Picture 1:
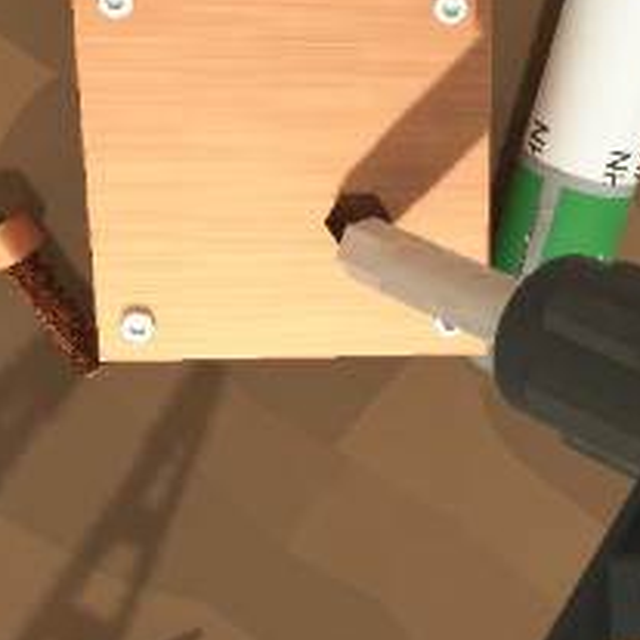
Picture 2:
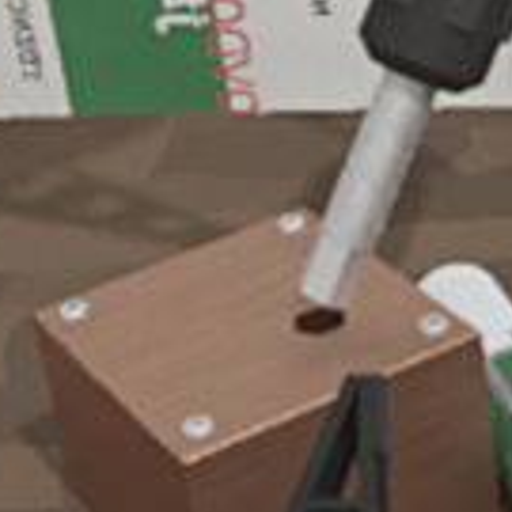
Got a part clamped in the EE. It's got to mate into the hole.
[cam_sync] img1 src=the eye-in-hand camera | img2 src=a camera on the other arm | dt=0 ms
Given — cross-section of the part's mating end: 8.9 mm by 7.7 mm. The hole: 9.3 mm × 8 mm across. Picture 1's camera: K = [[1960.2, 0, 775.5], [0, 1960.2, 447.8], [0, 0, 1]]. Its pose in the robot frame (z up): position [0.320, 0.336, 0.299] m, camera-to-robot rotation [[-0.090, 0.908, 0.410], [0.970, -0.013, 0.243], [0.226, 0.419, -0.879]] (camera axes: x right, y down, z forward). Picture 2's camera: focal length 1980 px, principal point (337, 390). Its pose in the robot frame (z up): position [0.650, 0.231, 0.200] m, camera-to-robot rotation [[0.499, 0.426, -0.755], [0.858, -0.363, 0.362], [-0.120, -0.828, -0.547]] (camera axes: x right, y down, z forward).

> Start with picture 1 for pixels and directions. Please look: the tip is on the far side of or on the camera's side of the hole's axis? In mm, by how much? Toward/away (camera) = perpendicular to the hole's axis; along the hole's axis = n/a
2 mm to the far side
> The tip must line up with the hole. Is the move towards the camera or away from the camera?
towards
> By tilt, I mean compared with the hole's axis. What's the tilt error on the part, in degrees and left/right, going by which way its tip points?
34° left
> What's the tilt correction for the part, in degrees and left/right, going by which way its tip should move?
34° right
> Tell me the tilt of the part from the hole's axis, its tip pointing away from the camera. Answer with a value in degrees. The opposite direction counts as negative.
-4
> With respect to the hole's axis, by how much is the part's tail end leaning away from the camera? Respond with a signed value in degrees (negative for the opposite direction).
+4
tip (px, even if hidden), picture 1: (360, 247)
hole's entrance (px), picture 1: (358, 222)
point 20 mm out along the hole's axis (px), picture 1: (364, 272)
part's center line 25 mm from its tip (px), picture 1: (479, 300)
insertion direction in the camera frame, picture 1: [-0.23, -0.42, 0.88]
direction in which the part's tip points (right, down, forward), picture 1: [-0.73, -0.33, 0.60]
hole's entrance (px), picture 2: (319, 321)
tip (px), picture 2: (321, 299)
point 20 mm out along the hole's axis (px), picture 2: (302, 210)
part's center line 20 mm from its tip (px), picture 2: (369, 182)
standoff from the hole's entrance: 5 mm
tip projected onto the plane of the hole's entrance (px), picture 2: (325, 325)
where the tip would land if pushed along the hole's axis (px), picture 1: (359, 235)
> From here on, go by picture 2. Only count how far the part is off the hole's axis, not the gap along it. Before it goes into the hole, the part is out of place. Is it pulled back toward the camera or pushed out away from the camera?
Pulled back
